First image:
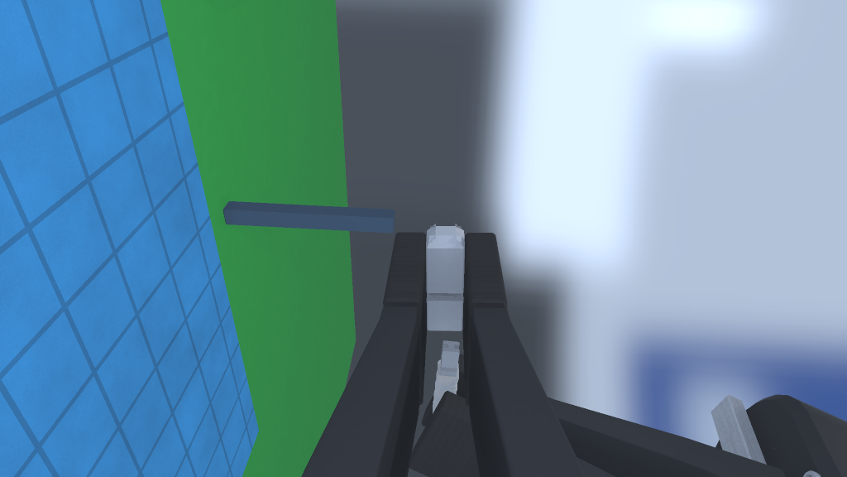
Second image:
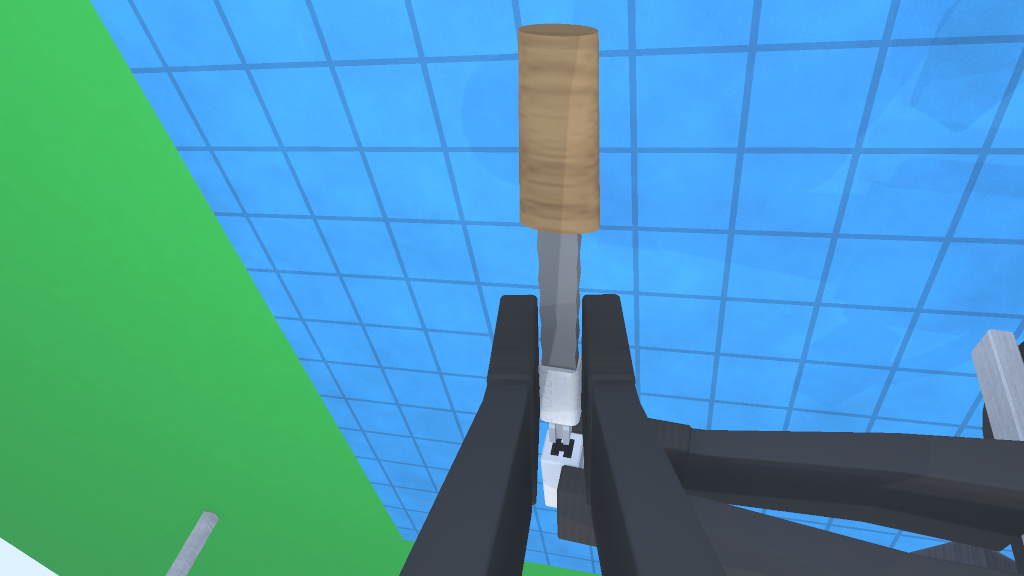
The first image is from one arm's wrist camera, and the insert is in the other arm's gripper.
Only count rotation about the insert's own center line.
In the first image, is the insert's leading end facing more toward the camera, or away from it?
toward
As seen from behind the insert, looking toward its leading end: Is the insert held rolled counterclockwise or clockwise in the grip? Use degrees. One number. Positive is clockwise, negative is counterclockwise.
10.8
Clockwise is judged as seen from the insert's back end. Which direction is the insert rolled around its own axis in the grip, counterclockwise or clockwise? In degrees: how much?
clockwise, 10.8°
